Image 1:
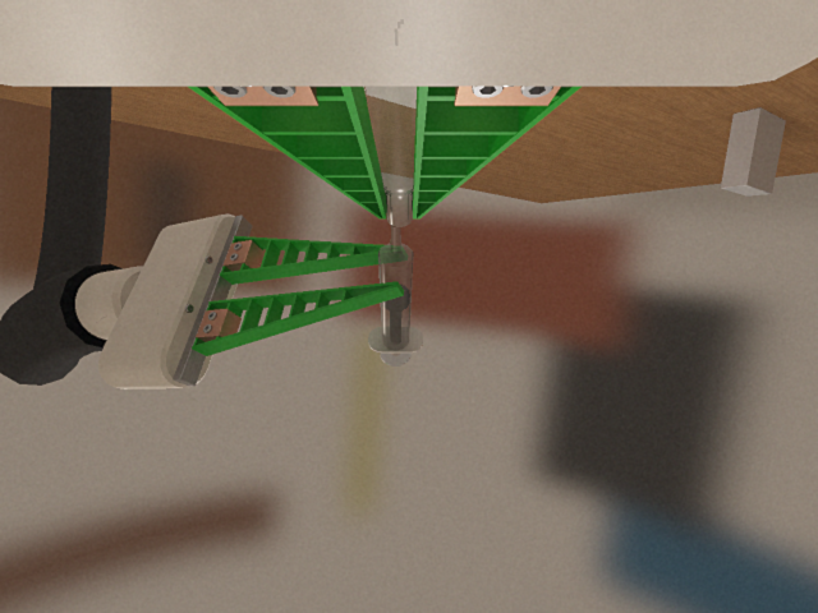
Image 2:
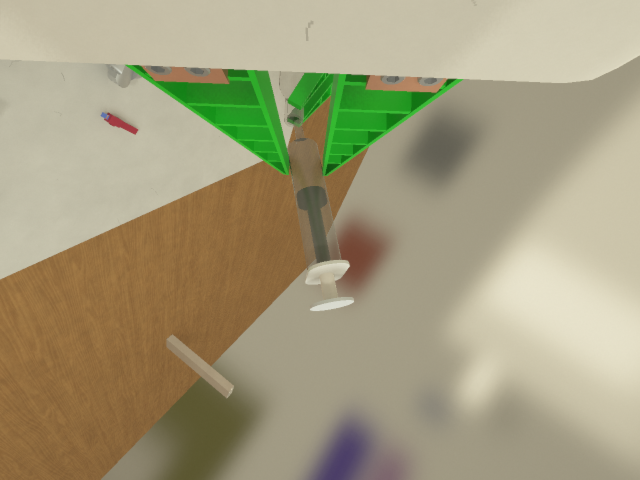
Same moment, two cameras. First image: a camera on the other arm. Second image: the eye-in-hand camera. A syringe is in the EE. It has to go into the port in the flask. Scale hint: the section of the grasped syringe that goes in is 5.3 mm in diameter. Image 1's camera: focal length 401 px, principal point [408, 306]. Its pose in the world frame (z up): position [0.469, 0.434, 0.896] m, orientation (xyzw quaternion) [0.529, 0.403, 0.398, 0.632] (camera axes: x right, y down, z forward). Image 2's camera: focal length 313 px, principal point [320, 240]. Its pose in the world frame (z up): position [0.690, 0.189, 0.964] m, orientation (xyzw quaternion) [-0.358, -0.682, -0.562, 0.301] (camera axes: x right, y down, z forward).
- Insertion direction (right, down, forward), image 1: [0.00, -0.49, -0.87]
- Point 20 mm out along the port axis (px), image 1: [400, 244]
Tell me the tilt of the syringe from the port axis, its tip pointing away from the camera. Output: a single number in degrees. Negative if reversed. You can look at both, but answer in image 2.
1.2
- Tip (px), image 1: [396, 224]
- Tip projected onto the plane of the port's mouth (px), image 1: [395, 221]
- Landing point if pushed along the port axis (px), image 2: [297, 119]
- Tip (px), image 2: [297, 122]
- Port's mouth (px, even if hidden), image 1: [399, 217]
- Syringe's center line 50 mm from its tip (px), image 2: [311, 196]
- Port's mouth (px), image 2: [293, 121]
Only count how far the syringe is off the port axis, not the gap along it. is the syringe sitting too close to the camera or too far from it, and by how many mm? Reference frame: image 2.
too close to the camera, 1.7 mm
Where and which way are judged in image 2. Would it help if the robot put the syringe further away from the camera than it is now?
Yes
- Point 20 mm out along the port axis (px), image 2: [292, 149]
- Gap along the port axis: 2.2 mm
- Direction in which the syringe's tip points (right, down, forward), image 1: [0.03, -0.63, -0.78]
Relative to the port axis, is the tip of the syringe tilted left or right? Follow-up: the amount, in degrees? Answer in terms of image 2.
Left, 9.9°
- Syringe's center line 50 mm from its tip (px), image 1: [395, 295]
